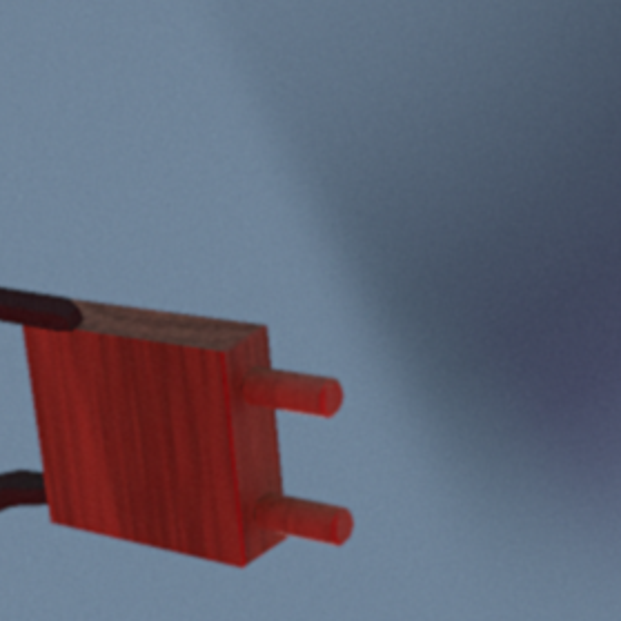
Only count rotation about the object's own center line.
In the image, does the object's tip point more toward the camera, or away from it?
Toward
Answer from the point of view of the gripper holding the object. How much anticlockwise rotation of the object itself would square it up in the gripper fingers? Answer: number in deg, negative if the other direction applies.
-18
